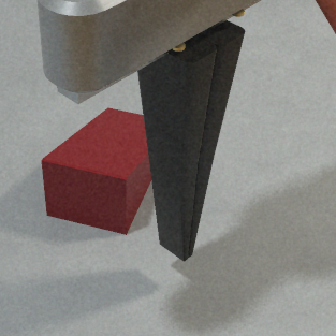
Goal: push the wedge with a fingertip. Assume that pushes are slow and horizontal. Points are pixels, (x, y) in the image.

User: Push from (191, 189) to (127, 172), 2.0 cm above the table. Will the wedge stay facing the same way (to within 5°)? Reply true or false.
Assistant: false

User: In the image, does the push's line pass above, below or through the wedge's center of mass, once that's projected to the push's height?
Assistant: Below it

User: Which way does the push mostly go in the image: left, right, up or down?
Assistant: left
